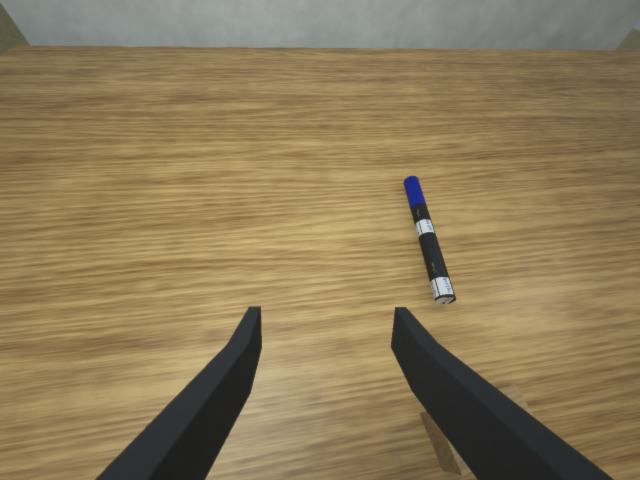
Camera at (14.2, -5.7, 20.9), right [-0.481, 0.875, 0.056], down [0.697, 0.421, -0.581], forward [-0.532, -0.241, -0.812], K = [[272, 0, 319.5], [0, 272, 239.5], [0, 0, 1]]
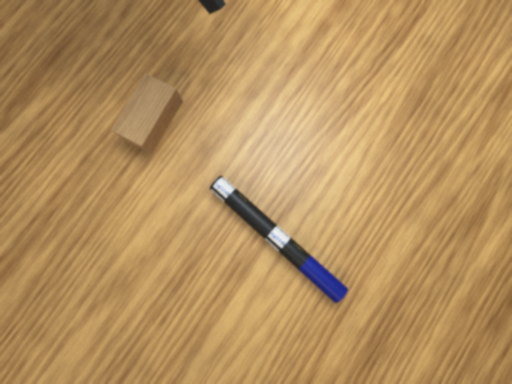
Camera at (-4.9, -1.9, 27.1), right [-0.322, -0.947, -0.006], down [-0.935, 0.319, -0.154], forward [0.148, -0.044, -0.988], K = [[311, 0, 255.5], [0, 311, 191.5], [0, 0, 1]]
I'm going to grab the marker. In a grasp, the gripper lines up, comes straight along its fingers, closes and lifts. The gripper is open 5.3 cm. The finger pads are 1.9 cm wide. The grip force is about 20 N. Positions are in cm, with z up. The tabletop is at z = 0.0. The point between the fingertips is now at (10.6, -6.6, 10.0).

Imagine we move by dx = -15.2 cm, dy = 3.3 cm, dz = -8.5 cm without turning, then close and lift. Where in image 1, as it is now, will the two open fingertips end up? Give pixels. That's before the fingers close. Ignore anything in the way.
(400, 231) and (456, 232)

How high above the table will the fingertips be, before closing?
1.6 cm

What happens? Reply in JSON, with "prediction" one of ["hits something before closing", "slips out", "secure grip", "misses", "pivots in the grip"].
{"prediction": "secure grip"}

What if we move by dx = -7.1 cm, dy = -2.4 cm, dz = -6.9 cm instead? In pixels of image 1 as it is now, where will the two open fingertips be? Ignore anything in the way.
(302, 259) and (370, 260)

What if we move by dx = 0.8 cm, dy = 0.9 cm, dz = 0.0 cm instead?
(268, 359) and (408, 358)

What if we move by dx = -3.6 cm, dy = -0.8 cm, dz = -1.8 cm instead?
(293, 272) and (391, 273)

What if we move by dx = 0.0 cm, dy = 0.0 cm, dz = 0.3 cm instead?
(260, 325) and (394, 325)
